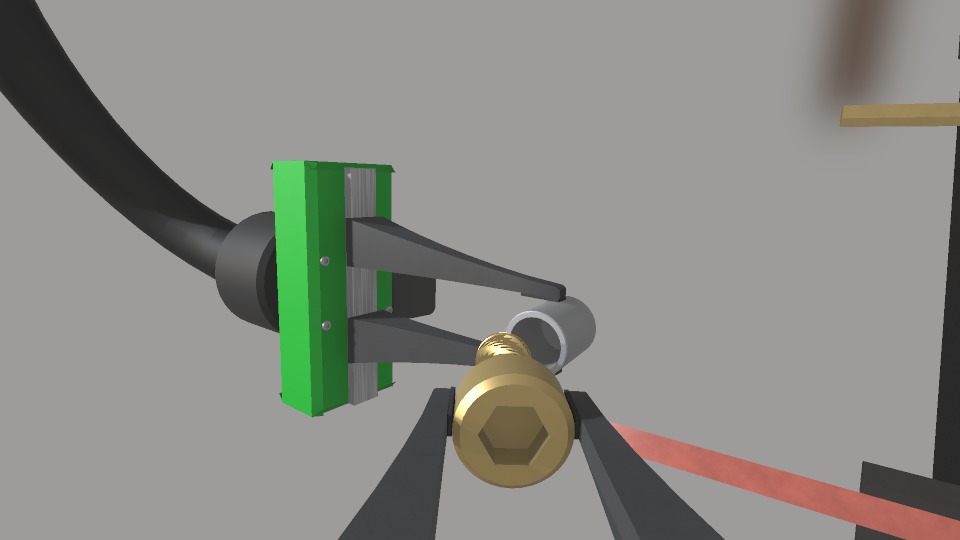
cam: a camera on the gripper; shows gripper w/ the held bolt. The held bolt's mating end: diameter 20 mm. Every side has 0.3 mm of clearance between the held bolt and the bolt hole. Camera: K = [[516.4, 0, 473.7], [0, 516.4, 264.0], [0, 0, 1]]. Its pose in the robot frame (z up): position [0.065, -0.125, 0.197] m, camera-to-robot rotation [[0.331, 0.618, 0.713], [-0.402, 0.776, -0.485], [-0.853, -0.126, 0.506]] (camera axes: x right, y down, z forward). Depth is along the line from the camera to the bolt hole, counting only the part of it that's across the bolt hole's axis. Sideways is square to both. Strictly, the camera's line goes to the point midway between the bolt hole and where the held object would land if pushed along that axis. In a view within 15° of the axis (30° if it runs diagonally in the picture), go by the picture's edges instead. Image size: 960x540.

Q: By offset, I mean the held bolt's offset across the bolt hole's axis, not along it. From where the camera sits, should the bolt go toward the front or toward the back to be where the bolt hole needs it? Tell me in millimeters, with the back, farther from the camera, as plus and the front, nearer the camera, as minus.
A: -8 mm
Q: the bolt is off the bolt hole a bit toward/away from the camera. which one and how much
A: away, 8 mm
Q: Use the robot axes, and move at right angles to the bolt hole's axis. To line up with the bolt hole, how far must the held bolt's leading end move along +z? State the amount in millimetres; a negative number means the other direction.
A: -7
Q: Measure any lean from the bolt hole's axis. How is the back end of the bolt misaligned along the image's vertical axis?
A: Tilted down
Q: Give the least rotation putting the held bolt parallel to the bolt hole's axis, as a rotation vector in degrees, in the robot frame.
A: [22, 22, -1]
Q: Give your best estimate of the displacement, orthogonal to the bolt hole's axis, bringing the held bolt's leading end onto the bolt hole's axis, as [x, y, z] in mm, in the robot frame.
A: [-2.7, -2.5, -7.3]
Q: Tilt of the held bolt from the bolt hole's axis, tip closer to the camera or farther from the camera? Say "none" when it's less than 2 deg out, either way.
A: Farther
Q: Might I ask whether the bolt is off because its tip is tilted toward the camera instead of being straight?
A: No
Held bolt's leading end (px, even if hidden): (503, 357)
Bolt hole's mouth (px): (534, 344)
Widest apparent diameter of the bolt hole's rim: 57 px
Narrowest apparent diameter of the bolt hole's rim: 48 px
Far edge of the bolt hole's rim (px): (514, 356)
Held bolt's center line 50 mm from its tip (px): (512, 422)
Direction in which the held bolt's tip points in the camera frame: [0.01, -0.16, 0.99]
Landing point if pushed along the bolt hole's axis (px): (516, 350)
